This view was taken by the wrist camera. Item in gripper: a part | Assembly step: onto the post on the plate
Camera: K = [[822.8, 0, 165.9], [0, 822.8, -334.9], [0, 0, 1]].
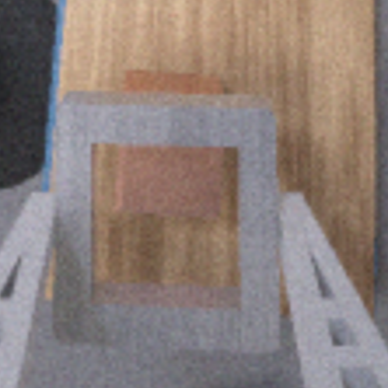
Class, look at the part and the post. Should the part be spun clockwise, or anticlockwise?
clockwise
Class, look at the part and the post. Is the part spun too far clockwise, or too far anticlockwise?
anticlockwise
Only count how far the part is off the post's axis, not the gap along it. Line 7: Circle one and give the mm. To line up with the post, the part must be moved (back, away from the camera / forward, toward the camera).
Forward, toward the camera, 4.8 mm
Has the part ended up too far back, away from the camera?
Yes
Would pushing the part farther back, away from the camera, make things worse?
Yes
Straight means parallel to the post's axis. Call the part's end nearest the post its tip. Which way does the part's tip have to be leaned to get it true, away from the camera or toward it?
Away
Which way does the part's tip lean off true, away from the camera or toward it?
Toward
